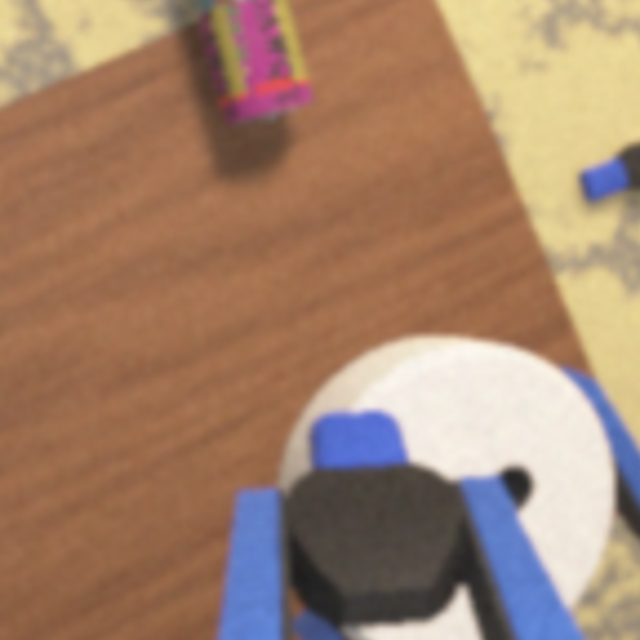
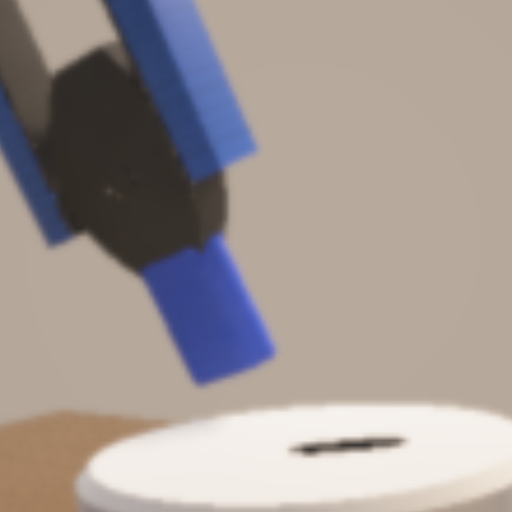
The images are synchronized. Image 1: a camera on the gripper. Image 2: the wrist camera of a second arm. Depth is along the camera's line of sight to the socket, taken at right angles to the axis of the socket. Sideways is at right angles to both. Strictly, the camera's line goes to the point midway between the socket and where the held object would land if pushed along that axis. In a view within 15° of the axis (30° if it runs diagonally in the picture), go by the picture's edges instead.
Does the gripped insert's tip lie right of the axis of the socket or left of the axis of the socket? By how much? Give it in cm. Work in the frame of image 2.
left, 1.39 cm
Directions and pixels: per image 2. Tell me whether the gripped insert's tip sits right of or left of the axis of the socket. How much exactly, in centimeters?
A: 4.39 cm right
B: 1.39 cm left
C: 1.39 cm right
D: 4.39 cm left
B
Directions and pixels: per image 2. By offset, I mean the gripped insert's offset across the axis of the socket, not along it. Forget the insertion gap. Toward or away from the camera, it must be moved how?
Toward the camera
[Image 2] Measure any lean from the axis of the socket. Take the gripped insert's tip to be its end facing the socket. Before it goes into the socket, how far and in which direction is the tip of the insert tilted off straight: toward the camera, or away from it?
2° away from the camera
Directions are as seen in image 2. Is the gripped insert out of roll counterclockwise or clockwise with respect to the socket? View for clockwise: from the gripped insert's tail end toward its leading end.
clockwise
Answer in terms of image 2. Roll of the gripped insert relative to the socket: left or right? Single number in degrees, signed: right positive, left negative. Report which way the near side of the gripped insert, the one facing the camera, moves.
-34
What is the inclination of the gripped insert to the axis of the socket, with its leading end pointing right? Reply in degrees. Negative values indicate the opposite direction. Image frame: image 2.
21
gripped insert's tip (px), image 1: (354, 432)
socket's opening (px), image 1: (499, 501)
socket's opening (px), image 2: (348, 445)
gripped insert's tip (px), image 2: (236, 370)
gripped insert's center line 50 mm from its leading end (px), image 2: (86, 56)
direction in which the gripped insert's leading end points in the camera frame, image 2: [0.42, 0.90, 0.08]
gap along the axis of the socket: 0.62 cm
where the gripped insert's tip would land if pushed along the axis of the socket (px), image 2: (239, 412)
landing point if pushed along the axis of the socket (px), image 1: (340, 426)
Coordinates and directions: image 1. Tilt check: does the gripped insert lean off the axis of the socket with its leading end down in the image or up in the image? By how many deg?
up, 20°
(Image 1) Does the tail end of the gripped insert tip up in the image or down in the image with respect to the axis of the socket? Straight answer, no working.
down
